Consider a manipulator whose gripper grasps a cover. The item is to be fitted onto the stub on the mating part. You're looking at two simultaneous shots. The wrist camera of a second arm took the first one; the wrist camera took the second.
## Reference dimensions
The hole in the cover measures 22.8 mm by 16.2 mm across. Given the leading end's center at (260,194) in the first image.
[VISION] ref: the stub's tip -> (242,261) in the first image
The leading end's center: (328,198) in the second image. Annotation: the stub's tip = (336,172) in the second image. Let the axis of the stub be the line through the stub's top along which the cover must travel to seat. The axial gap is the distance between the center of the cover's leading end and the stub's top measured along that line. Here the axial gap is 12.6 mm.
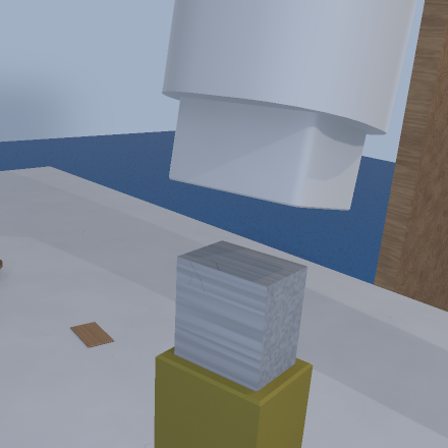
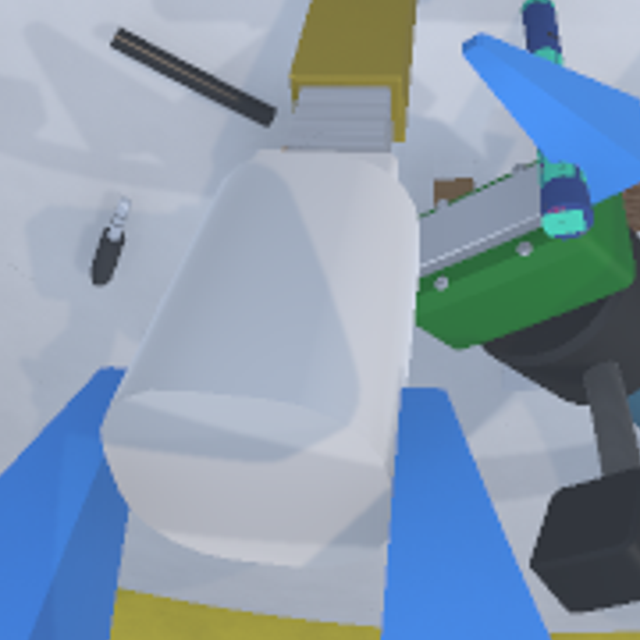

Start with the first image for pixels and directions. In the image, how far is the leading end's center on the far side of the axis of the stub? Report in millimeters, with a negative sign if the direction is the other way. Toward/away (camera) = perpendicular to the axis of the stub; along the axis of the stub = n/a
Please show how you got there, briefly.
The first image: leading end at (260,194), stub at (242,261)
The second image: leading end at (328,198), stub at (336,172)
Let g be the gap along the axis, d the offset away from the first image's camera, and s the offset to the right in the first image
s ≈ 2.4 mm
In the first image it looks 13.0 mm out along the axis: 0.94 g + 0.35 d = 13.0
In the second image it looks 5.6 mm out along the axis: 0.68 g - 0.51 d - 0.53 s = 5.6
Solving: g = 12.6 mm, d = 3.3 mm
Answer: 3.3

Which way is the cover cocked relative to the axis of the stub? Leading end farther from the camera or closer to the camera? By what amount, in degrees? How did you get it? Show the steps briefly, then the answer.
If it were straight, the cover would be seen about 76° from end-on
It's seen about 87° from end-on
Its tail end leans 87 - 76 = 11° farther from the camera, so its leading end points closer to the camera
Answer: closer, 11°

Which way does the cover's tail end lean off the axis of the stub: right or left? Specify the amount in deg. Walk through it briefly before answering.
Leading end at (260,194)
30 mm back along its center line: (290,28)
If it were straight, that would be at (275,22)
The difference has a component of 16.4 px right
At about 5.69 px/mm, that's 16.4 / 5.69 = 2.9 mm
Its tail end leans asin(2.9 / 30) = 6° that way, so its leading end points left
Answer: right, 6°

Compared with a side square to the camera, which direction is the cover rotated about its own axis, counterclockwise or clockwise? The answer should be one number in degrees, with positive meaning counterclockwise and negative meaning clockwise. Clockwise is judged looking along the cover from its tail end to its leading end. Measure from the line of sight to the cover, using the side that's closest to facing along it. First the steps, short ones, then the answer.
Across its leading end, its midline runs from (201,182) to (327,209)
Square to the camera, that would run from (185,181) to (334,208)
So it's rolled about 32° clockwise
Answer: -32
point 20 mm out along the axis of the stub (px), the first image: (250,158)
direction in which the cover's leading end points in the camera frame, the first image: [-0.17, 0.96, 0.23]
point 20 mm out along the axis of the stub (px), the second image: (325,237)
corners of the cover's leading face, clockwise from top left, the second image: (254,148), (397,152), (401,245), (266,239)
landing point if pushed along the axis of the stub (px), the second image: (335,158)
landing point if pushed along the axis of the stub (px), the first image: (254,256)

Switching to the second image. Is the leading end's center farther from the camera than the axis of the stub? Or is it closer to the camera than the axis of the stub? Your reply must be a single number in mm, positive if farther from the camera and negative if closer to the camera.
-4.0

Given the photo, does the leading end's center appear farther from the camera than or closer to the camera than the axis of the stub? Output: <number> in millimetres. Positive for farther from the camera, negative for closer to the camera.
-4.0
